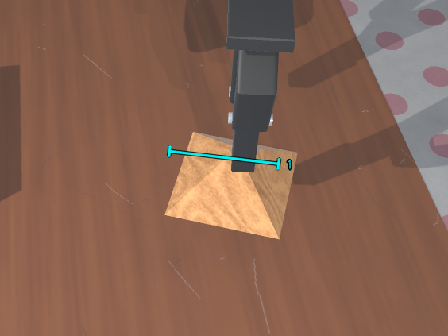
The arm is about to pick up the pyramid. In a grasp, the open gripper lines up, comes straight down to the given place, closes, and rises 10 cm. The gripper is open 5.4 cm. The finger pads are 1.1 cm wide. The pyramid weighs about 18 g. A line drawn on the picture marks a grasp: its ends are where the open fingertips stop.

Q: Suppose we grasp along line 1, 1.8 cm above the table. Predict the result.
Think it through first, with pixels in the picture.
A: Open fingertips: [169, 151] and [278, 163]
Way in: clear.
The fingers overlap it by 0.6 cm from their tips.
They meet a corner or a slope.
That's too steep for friction to hold.
Answer: It slips out of the fingers as they lift.
